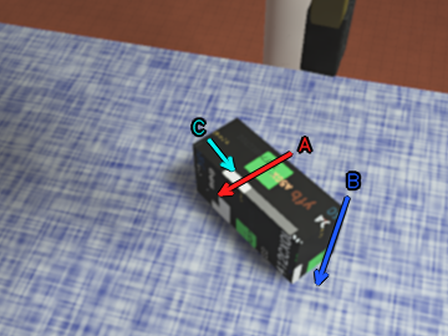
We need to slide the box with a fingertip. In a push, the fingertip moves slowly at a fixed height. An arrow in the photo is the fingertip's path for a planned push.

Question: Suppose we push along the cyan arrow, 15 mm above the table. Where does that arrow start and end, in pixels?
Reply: From (209, 140) to (232, 168)

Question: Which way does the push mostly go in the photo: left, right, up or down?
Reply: down

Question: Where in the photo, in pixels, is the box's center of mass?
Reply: (264, 199)

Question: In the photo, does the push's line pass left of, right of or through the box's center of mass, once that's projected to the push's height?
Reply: Through it

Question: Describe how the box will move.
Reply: It slides along with almost no turn.
